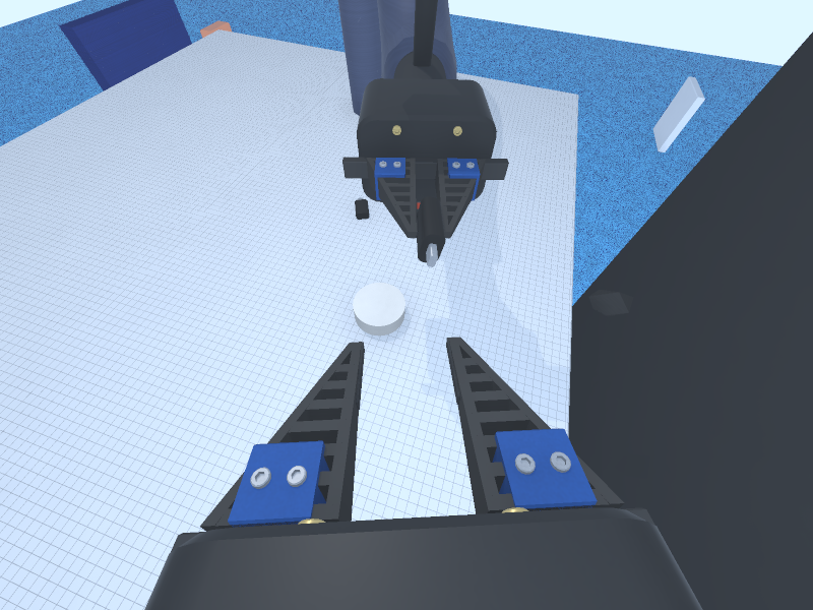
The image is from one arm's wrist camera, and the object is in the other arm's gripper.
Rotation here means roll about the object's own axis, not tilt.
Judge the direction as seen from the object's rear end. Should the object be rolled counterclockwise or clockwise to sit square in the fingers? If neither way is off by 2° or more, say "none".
Clockwise
